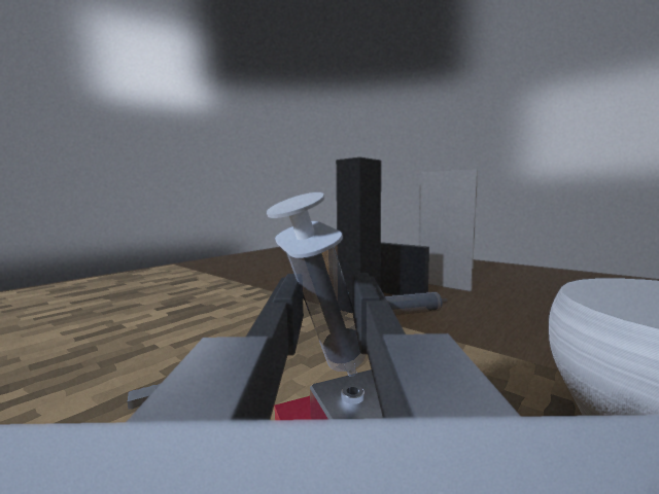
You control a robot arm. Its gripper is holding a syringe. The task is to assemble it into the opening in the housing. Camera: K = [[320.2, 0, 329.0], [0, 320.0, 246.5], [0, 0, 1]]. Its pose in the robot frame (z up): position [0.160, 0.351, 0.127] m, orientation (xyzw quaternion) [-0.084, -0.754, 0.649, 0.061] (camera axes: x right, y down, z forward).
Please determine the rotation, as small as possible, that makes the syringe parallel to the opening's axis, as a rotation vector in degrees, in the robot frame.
[10, -18, 0]

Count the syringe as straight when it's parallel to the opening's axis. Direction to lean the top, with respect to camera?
Away from the camera.

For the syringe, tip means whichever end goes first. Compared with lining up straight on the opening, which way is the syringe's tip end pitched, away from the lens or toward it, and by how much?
Away from the lens, 15°

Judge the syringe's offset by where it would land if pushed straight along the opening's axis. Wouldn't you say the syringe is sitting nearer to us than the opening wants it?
No

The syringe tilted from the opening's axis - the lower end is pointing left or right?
Right

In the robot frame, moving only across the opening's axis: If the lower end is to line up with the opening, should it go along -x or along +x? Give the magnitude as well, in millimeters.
1.2 mm +x

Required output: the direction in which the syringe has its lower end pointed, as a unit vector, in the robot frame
[-0.30, -0.17, -0.94]

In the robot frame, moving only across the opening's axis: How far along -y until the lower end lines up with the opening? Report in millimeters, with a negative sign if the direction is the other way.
-5.1

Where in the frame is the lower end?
[352, 373]

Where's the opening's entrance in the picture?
[352, 390]

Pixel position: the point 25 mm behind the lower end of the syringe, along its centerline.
[339, 335]

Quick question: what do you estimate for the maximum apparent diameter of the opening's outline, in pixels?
13

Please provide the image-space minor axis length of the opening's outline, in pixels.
7

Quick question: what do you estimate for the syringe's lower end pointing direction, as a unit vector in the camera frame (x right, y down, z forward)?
[0.28, 0.89, 0.37]

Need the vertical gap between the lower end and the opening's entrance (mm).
6.4

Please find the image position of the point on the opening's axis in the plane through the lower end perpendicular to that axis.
[352, 378]

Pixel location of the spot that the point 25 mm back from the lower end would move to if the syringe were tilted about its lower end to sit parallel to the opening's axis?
[351, 327]

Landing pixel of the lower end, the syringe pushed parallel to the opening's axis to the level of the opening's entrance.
[352, 384]
